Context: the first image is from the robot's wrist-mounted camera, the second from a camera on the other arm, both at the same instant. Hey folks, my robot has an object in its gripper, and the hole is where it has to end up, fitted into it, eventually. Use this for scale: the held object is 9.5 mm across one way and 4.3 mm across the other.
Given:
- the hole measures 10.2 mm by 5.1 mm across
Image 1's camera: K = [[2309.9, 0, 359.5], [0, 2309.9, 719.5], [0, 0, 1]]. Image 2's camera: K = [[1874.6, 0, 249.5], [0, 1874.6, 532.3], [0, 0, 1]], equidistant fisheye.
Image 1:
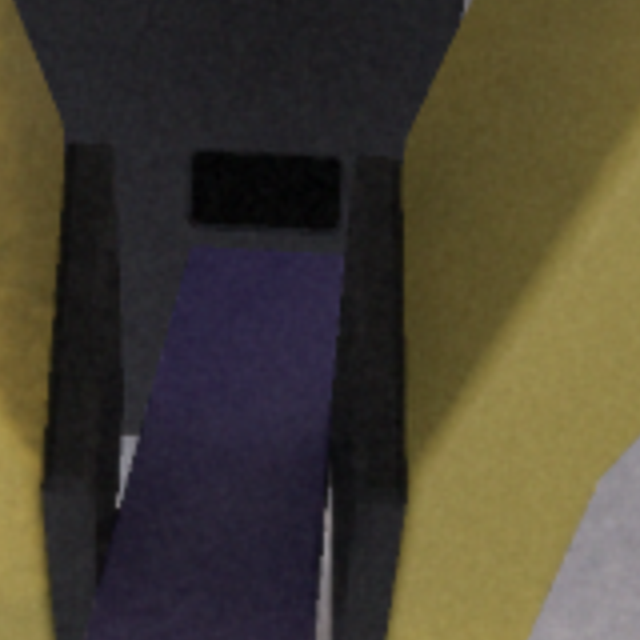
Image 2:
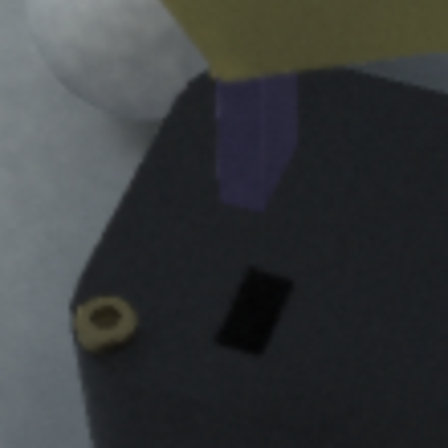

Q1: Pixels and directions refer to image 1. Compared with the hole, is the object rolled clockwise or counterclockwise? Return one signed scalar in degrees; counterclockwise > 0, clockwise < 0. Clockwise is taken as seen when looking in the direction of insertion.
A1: 0

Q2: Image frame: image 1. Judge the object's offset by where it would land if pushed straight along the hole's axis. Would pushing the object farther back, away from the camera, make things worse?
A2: No

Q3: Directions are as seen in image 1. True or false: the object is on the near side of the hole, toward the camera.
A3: True

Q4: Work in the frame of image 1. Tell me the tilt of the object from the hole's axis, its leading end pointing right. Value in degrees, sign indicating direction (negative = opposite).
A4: 2
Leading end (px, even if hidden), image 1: [267, 281]
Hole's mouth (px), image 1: [265, 192]
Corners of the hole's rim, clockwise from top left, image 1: [191, 152], [342, 159], [338, 232], [190, 224]
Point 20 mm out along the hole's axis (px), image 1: [260, 291]
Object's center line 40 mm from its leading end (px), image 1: [215, 576]
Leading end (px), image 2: [259, 175]
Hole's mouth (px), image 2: [255, 309]
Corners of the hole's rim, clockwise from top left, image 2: [249, 265], [296, 278], [261, 355], [213, 341]
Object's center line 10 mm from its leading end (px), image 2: [258, 96]
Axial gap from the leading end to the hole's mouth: 21 mm
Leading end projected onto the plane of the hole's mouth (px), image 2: [263, 315]
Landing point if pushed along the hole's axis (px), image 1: [273, 178]

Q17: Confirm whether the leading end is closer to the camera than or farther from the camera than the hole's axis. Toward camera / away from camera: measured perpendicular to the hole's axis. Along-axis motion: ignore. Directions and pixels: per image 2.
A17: Closer

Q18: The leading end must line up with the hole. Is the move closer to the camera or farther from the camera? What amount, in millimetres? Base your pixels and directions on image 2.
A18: Farther, 1 mm
